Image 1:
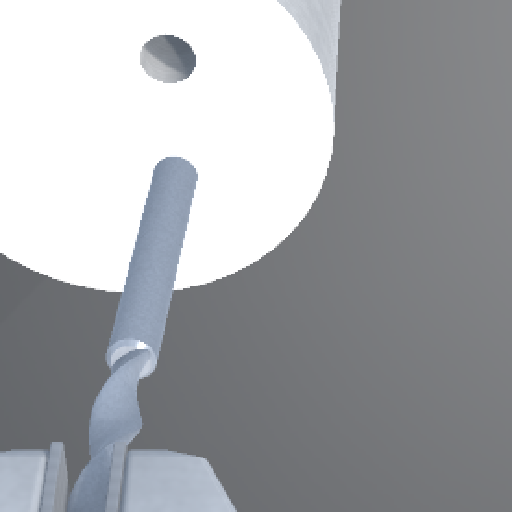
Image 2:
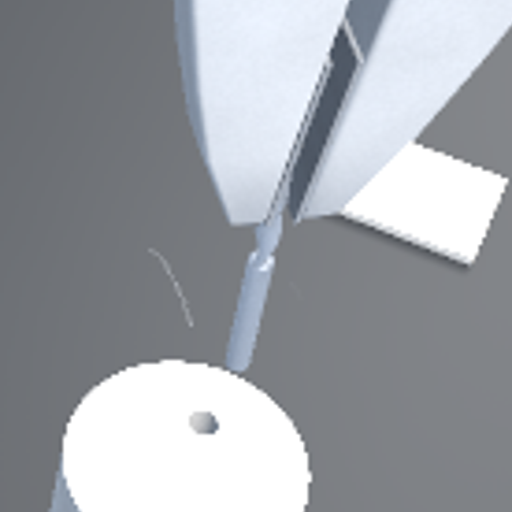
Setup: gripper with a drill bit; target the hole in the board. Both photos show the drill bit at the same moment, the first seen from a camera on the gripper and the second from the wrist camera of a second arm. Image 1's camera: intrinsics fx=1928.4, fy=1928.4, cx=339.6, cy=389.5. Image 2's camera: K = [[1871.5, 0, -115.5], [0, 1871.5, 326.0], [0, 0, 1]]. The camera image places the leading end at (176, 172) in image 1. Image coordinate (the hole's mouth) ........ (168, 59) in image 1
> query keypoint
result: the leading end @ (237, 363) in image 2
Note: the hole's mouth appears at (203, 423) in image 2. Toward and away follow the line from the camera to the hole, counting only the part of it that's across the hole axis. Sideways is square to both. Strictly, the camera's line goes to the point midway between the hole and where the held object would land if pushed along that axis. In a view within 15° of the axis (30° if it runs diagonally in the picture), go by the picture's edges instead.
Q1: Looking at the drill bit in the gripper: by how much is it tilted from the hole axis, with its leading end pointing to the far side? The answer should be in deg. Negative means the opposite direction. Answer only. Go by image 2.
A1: -1
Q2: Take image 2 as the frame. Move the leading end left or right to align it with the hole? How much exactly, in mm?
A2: Left, 2.2 mm
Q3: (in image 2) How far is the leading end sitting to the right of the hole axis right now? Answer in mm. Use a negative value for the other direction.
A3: 2.2
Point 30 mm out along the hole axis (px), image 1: (131, 260)
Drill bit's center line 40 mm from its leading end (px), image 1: (99, 493)
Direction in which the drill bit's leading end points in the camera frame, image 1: [0.06, -0.62, 0.78]
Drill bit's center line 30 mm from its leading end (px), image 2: (266, 239)
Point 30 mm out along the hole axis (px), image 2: (237, 314)
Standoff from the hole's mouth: 17.2 mm
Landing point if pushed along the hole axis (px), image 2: (217, 423)
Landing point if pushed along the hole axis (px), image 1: (193, 64)
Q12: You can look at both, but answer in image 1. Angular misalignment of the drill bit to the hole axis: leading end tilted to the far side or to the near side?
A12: Far side
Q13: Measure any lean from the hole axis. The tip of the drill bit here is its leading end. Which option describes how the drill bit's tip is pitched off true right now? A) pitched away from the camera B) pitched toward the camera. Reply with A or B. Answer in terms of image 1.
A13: A
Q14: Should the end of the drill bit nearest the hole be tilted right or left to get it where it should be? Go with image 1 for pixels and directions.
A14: left
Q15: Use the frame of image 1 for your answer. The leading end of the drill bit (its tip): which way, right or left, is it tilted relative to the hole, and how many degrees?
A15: Right, 2°
